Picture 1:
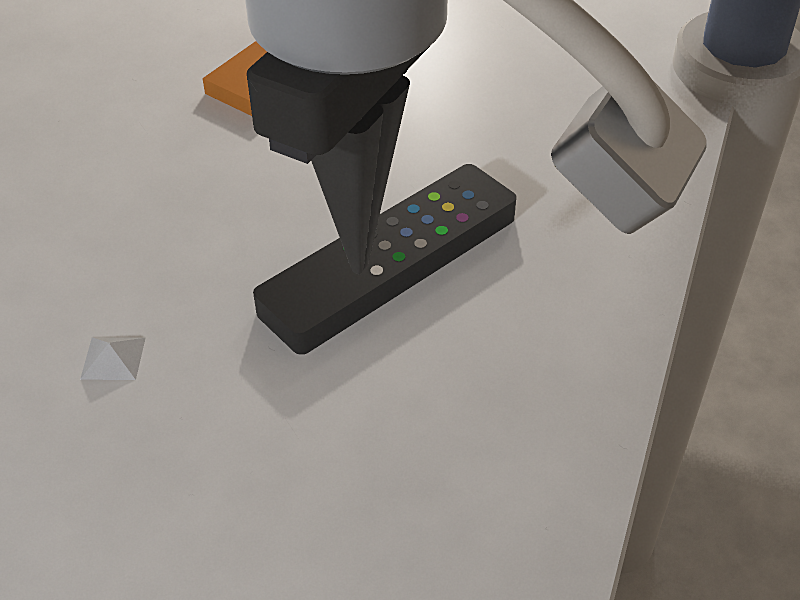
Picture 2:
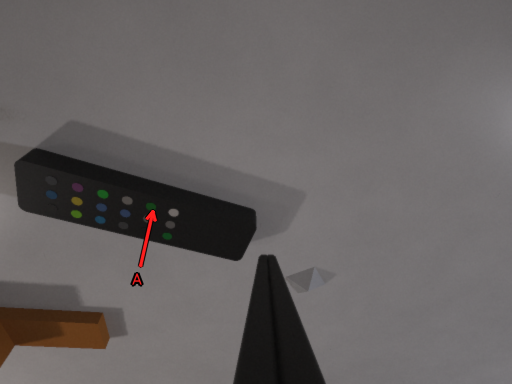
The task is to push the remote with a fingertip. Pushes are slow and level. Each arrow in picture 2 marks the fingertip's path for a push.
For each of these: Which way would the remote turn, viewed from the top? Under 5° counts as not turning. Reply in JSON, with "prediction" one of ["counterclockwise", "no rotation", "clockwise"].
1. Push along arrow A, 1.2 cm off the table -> {"prediction": "counterclockwise"}
